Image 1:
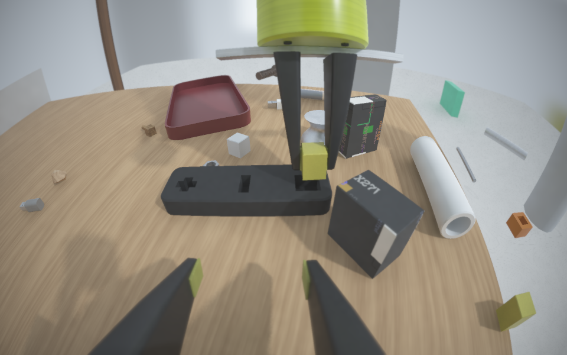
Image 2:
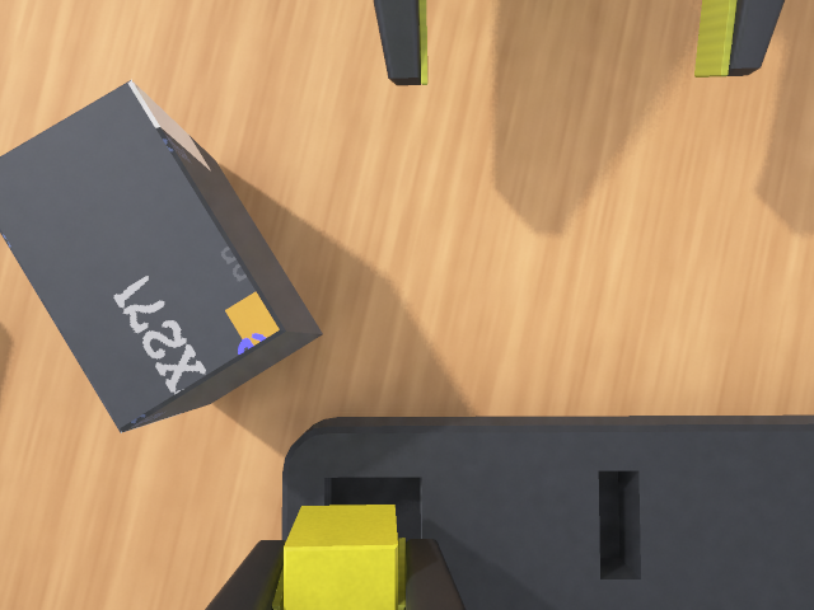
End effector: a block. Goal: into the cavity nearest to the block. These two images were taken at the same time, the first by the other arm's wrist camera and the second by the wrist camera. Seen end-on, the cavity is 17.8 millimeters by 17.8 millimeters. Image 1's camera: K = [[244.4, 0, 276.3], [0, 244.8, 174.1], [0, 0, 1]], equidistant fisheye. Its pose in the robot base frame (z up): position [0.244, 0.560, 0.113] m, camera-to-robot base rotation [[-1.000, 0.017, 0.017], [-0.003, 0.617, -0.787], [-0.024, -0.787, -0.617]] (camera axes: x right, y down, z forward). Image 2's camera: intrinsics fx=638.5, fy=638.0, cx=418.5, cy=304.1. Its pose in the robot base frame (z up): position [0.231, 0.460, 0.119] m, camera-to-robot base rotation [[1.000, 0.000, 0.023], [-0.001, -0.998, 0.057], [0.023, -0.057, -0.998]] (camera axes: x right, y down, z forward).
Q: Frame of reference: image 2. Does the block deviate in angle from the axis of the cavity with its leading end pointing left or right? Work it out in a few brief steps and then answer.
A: Leading end at [348, 551]
20 mm back along its center line: [341, 602]
If it were straight, that would be at [335, 598]
The difference has a component of 6.0 px right
At about 7.15 px/mm, that's 6.0 / 7.15 = 0.8 mm
Its rear end leans asin(0.8 / 20) = 2° that way, so its leading end points left
=> Left
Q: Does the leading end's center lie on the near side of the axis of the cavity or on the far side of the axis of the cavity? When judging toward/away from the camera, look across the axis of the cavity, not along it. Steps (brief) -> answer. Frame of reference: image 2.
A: Image 2: leading end at [348, 551], cavity at [373, 526]
Image 1: leading end at [313, 173], cavity at [307, 182]
Let g be the gap along the axis, d the offset away from image 2's camera, and s the offset to the right in image 2
s ≈ -3.4 mm
In image 2 it looks 4.5 mm out along the axis: 0.28 g + 0.96 d + 0.05 s = 4.5
In image 1 it looks 6.8 mm out along the axis: 0.77 g + 0.64 d + 0.05 s = 6.8
Solving: g = 6.6 mm, d = 2.9 mm
=> Far side
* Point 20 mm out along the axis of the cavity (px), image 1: [308, 159]
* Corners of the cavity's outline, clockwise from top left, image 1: [294, 175], [318, 174], [321, 190], [295, 191]
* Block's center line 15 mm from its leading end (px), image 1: [313, 155]
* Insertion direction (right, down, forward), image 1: [0.02, 0.79, 0.62]
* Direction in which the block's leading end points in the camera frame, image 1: [0.06, 0.80, 0.59]
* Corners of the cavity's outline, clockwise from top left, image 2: [324, 477], [422, 476], [422, 576], [323, 577]
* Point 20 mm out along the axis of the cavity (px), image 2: [366, 565]
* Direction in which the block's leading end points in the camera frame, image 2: [-0.06, 0.03, 1.00]
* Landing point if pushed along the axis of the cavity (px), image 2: [351, 539]
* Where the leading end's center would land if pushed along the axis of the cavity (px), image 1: [312, 180]
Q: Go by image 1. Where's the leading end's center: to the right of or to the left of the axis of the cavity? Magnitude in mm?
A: Right, 3.5 mm
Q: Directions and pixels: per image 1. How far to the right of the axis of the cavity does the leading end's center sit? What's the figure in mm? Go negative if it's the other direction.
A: 3.5
